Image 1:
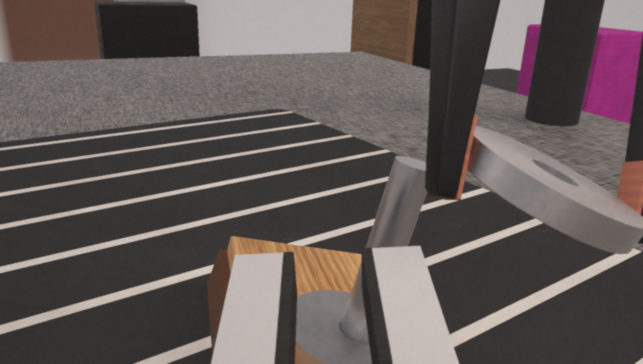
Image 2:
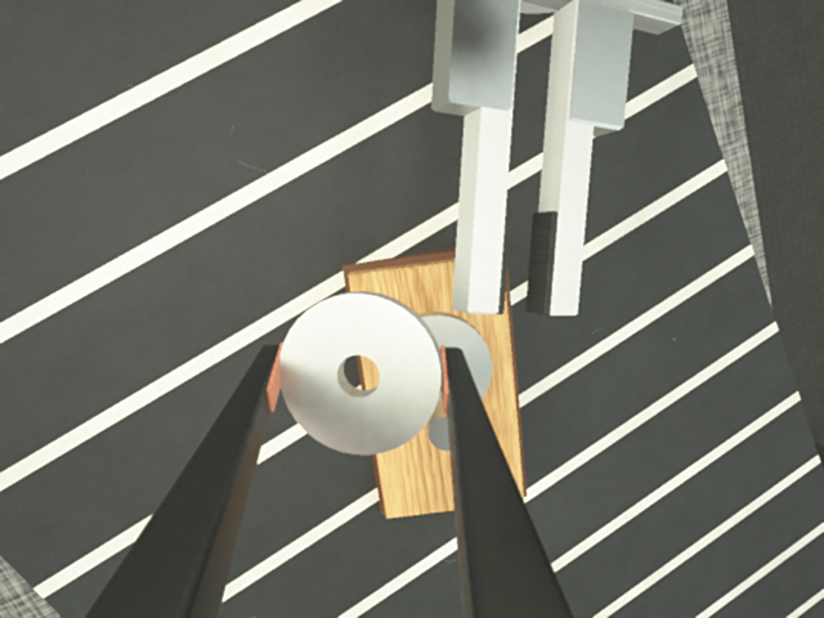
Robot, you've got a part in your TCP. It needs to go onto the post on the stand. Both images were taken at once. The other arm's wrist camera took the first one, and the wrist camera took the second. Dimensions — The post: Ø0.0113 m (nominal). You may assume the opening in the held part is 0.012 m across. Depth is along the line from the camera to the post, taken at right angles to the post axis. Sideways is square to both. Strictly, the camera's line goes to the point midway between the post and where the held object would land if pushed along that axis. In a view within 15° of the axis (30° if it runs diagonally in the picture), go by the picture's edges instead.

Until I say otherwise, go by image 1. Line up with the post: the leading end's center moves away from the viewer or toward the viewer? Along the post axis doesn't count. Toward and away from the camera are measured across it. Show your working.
Image 1: leading end at (538, 197), post at (415, 163)
Image 2: leading end at (364, 369), post at (446, 433)
Let g be the gap along the axis, d the offset away from image 1's camera, and s the offset to the right in image 1
s ≈ 31.7 mm
In image 1 it looks 1.5 mm out along the axis: 0.98 g + 0.21 d - 0.02 s = 1.5
In image 2 it looks -21.3 mm out along the axis: 0.46 g + 0.71 d - 0.54 s = -21.3
Solving: g = 4.0 mm, d = -8.5 mm
So: away
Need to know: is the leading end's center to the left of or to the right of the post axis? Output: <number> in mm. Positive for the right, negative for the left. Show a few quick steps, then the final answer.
Leading end at (538, 197), post at (415, 163)
Gap along the axis ≈ 4.1 mm
Pushed straight on, it lands at (532, 212)
Its miss has a component of 126.8 px to the right
Scale that way ≈ 4.0 px/mm
Offset = 126.8 / 4.0 = 31.7 mm
So: 31.7
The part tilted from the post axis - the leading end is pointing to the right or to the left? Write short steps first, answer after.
Leading end at (538, 197)
10 mm back along its center line: (562, 161)
If it were straight, that would be at (555, 158)
The difference has a component of 8.1 px to the right
At about 4.54 px/mm, that's 8.1 / 4.54 = 1.8 mm
Its tail end leans asin(1.8 / 10) = 10° that way, so its leading end points to the left
So: left
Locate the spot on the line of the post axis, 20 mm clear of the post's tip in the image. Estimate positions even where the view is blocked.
(439, 92)
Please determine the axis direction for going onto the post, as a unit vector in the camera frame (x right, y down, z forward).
[-0.27, 0.92, 0.29]
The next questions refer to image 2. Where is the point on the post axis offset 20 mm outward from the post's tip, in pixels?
(452, 468)
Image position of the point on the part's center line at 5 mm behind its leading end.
(360, 374)
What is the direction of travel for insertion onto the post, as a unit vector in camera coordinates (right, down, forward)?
[-0.02, -0.24, 0.97]
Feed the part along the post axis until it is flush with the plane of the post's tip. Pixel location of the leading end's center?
(364, 364)
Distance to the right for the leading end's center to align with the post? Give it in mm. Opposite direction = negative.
23.9
